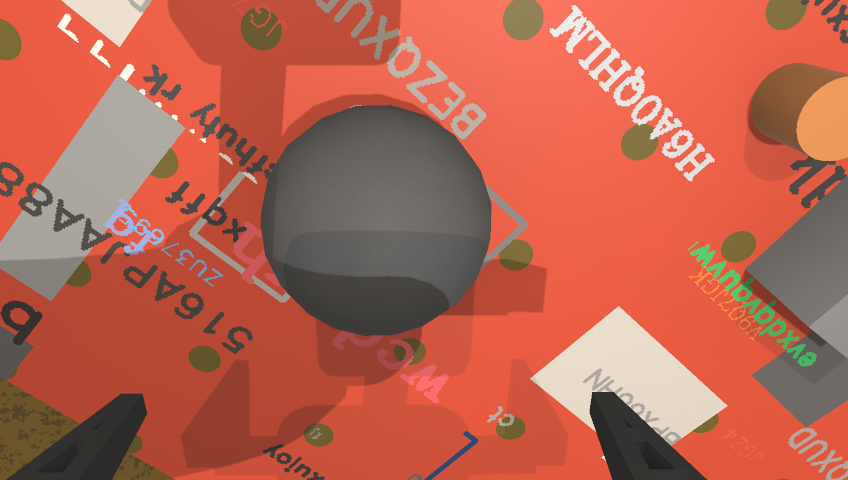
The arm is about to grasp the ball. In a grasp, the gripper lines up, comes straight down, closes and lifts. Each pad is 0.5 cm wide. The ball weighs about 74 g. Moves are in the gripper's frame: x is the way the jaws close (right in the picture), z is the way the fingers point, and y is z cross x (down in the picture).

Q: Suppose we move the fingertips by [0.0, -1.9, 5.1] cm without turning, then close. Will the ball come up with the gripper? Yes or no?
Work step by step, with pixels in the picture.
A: Open fingertips: [211, 221] and [548, 221]
Their height above the table: 3.3 cm
Way in: clear.
The fingers overlap it by 2.9 cm from their tips.
Width at the pads: 6.0 cm
Once gripped, the pads press on it about 10° from head-on.
Weight: about 74 g
Center of mass: [377, 221], 0.2 cm horizontally from the middle of where it's gripped
The pads can hold that.
Answer: Yes
